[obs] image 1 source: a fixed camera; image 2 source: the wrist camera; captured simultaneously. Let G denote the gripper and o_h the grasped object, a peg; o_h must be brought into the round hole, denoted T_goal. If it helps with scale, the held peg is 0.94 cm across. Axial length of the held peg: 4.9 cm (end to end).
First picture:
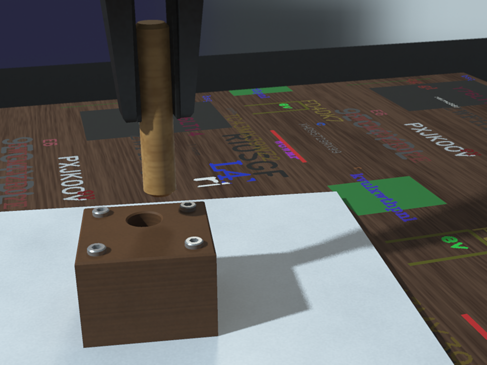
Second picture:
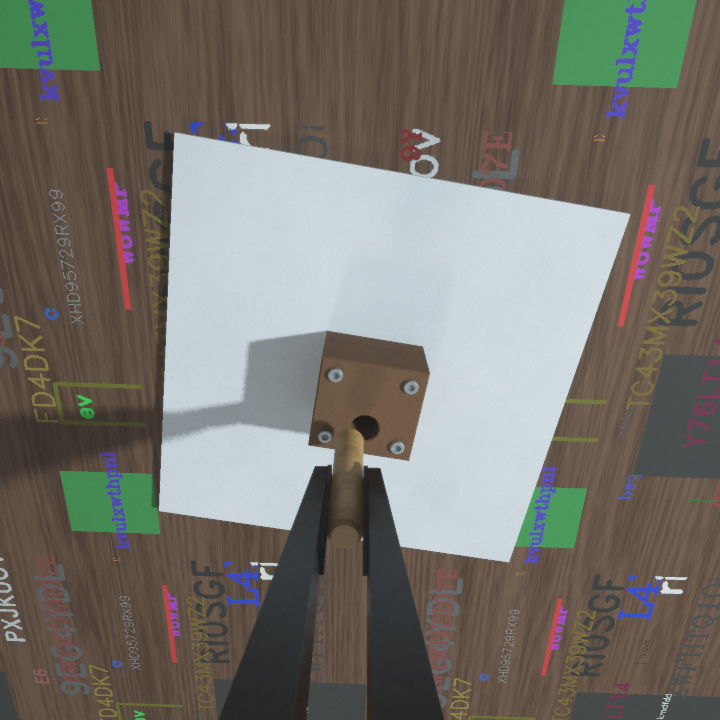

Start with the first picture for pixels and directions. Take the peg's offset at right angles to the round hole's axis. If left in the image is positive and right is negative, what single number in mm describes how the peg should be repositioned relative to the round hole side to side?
+5.0 mm
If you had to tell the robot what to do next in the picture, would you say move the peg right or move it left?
I'd say move it left.
